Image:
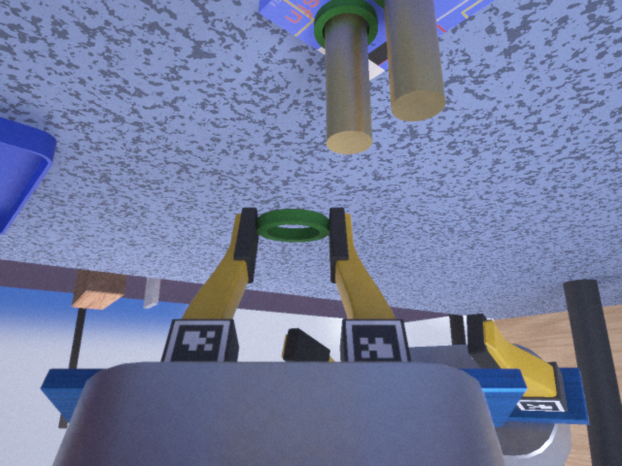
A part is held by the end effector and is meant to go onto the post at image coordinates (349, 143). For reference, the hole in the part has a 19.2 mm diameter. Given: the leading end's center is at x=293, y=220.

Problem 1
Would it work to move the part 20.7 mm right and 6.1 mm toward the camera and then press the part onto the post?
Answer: Yes. It's already straight, so go ahead.
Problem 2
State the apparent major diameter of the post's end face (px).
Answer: 46 px
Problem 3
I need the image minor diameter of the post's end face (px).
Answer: 23 px
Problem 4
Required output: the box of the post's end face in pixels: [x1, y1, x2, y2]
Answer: [326, 130, 372, 154]
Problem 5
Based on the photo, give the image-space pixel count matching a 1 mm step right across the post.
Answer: 2.7
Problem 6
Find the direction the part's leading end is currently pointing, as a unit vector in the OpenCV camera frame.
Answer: [0.01, -0.96, 0.29]
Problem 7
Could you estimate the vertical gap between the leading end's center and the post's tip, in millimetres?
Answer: 28.0 mm
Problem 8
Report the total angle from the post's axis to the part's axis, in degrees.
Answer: 2 deg
